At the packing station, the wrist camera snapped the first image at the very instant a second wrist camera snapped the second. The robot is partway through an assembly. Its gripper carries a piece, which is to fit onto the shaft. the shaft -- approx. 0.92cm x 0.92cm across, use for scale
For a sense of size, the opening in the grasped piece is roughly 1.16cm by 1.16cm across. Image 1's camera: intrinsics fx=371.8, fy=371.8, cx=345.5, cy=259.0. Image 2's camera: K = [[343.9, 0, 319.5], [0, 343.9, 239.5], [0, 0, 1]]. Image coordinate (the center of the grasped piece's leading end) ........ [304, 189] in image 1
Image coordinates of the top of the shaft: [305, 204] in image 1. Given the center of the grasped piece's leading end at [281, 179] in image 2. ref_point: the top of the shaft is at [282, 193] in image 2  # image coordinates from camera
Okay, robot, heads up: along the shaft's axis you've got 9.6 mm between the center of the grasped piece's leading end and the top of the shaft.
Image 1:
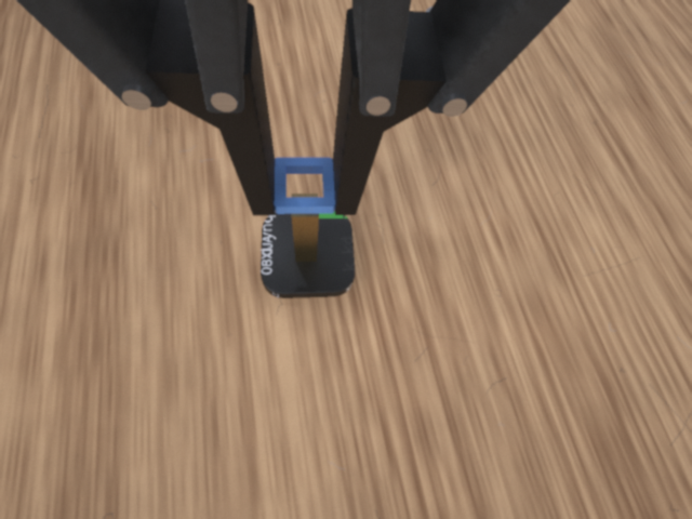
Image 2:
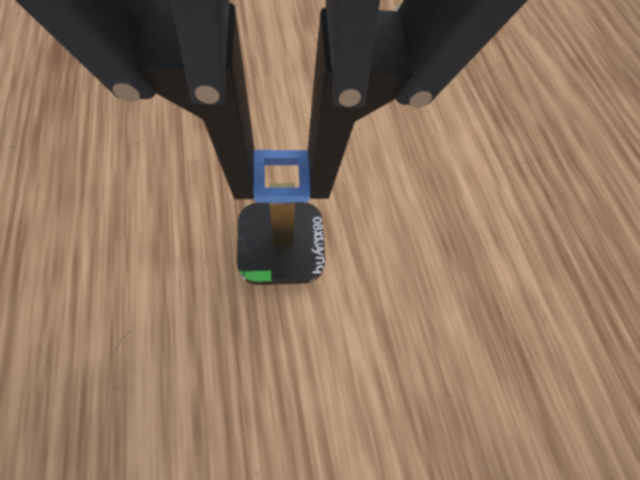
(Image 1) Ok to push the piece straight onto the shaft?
Yes. It's lined up and straight, so slide it straight on.
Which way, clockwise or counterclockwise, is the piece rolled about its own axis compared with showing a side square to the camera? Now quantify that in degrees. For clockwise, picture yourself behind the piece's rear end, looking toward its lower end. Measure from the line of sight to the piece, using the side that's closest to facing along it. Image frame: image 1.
0 degrees
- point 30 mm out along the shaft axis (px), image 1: [303, 146]
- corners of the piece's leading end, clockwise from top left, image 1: [276, 165], [331, 166], [334, 213], [275, 214]
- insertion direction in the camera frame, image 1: [-0.09, 0.39, 0.92]
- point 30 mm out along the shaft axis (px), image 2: [281, 140]
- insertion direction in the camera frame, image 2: [-0.09, 0.39, 0.92]
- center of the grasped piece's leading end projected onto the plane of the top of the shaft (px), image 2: [282, 193]
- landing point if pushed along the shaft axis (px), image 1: [305, 204]
